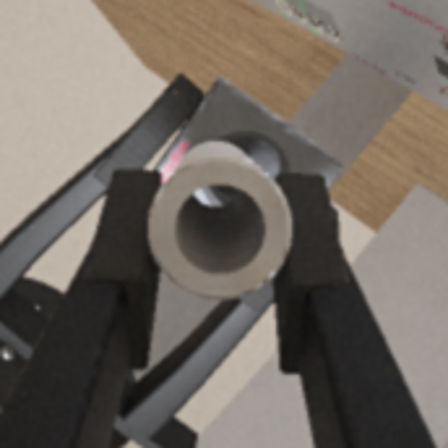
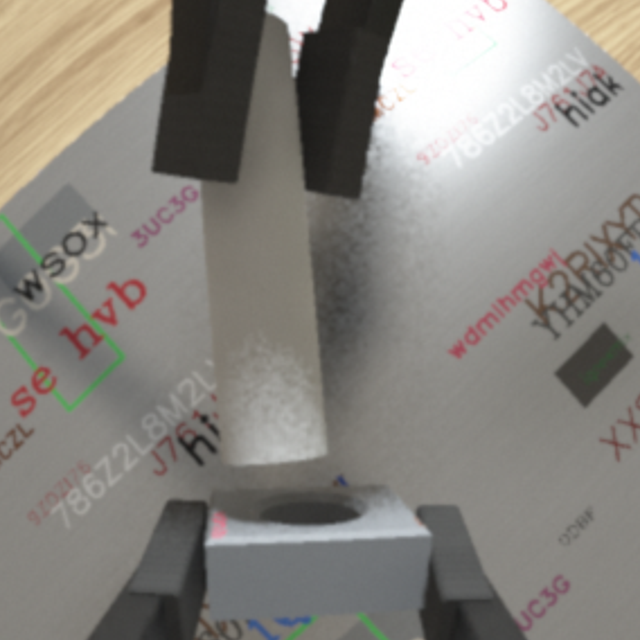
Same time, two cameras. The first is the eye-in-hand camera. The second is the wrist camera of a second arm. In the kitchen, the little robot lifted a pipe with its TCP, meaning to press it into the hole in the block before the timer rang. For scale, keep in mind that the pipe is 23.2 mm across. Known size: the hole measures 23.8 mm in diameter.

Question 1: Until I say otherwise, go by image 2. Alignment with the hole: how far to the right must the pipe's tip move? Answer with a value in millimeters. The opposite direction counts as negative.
8
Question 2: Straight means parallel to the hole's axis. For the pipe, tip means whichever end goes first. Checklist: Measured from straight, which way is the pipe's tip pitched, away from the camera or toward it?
The tip is pitched 7° toward the camera.
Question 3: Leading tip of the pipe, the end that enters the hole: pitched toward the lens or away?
Toward the lens
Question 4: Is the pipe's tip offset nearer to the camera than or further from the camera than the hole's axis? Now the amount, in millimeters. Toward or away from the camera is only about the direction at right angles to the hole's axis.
nearer, 5 mm
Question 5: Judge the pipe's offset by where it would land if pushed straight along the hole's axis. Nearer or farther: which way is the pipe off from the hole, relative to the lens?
Nearer
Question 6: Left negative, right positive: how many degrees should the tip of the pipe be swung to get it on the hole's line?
-5°
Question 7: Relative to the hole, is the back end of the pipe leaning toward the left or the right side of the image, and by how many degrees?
Toward the left side, 5 degrees
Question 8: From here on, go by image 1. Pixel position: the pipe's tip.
(215,181)
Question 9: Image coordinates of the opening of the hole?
(245,175)
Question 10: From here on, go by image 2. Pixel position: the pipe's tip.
(275,457)
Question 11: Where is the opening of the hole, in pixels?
(309,507)
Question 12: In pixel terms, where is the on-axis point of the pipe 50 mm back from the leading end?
(255,233)
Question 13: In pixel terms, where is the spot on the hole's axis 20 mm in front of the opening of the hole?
(308,422)
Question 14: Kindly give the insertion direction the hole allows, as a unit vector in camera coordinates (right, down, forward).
[0.00, 0.98, 0.21]
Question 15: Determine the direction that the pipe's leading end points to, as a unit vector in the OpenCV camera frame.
[0.09, 0.99, 0.09]
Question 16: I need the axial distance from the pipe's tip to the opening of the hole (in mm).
13 mm
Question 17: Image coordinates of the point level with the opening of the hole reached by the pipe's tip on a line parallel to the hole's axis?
(276,514)
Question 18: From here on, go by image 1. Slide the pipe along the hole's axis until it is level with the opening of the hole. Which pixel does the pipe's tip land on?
(215,171)
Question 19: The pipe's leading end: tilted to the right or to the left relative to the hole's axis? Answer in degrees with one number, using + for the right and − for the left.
-1
